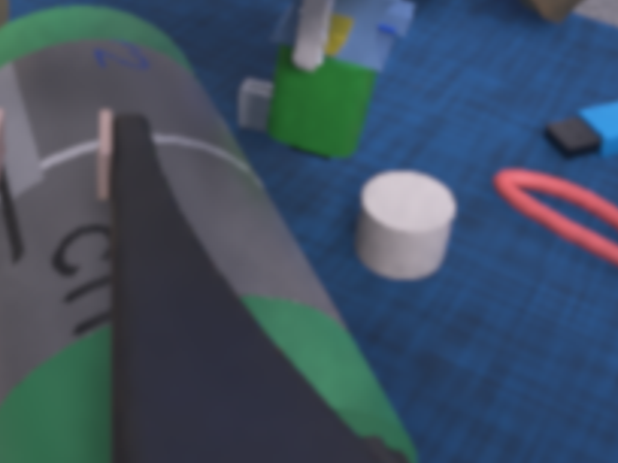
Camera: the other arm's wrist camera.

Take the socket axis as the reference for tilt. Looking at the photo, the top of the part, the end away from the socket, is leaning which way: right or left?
right

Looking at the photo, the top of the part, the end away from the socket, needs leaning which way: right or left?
left

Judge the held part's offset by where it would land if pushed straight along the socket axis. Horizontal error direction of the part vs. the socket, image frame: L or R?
R

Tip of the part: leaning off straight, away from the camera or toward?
Away

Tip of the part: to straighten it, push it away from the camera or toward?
Toward

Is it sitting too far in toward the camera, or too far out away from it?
Too far in toward the camera
